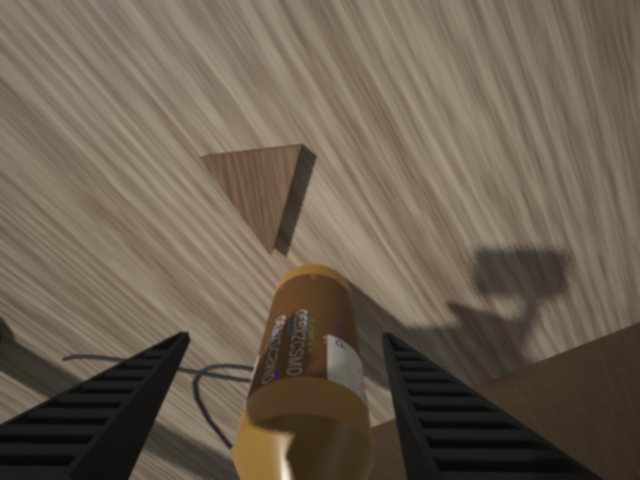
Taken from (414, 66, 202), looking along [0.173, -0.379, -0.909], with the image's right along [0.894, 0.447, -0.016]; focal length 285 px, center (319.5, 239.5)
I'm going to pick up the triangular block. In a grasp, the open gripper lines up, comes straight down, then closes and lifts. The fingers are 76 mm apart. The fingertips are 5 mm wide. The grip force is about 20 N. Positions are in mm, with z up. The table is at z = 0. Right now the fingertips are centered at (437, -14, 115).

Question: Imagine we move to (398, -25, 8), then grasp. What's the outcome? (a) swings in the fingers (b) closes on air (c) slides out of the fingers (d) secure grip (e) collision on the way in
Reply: d

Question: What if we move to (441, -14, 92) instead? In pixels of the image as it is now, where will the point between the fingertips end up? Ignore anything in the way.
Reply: (299, 304)

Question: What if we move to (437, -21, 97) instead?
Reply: (284, 316)

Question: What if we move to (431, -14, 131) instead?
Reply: (262, 364)

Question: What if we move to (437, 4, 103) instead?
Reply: (307, 283)

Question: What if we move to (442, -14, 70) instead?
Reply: (303, 279)

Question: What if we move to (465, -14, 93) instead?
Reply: (343, 323)

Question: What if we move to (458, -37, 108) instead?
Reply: (308, 374)
